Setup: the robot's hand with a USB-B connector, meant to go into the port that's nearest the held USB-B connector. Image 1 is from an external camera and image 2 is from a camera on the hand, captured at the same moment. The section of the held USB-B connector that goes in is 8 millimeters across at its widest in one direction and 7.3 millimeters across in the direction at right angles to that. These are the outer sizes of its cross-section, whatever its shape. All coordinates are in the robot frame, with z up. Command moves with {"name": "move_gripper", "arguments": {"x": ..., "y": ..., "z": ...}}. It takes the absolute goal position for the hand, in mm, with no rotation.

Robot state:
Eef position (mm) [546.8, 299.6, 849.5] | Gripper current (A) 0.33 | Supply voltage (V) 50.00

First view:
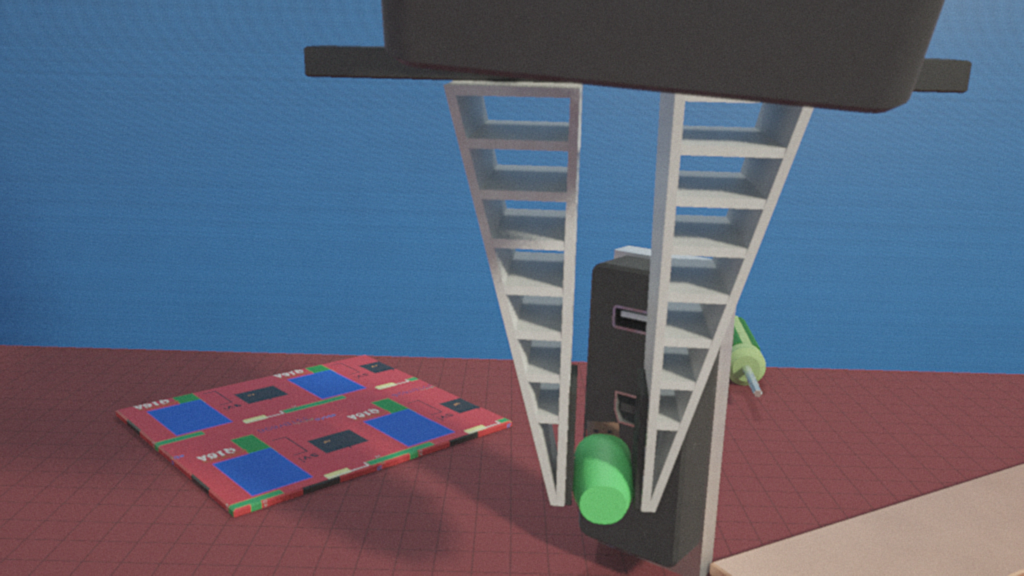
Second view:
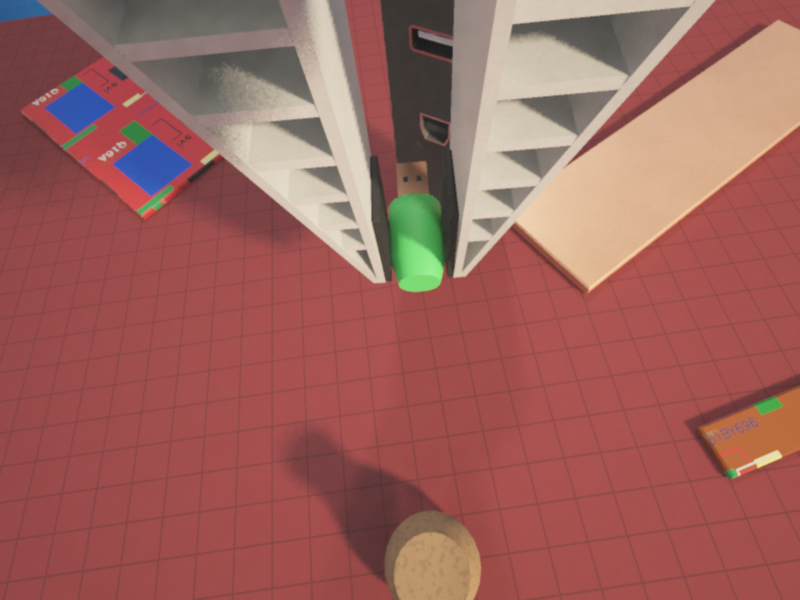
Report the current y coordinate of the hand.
299.6 mm

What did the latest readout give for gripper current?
0.33 A

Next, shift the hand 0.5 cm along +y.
{"name": "move_gripper", "arguments": {"x": 546.8, "y": 304.6, "z": 849.5}}
